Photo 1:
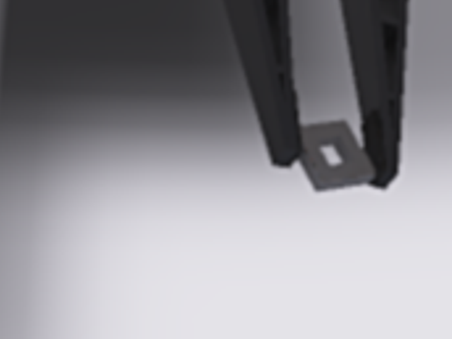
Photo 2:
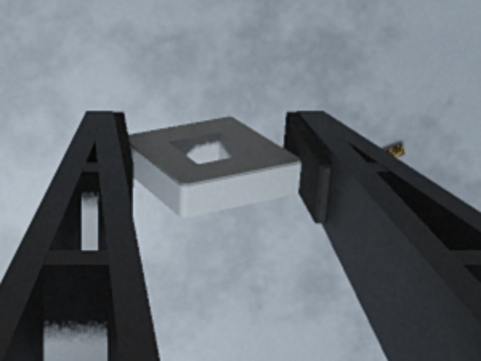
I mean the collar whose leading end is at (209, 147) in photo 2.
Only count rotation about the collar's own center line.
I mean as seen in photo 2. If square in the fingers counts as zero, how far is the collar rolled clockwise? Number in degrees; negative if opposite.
-23
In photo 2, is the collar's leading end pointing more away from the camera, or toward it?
toward
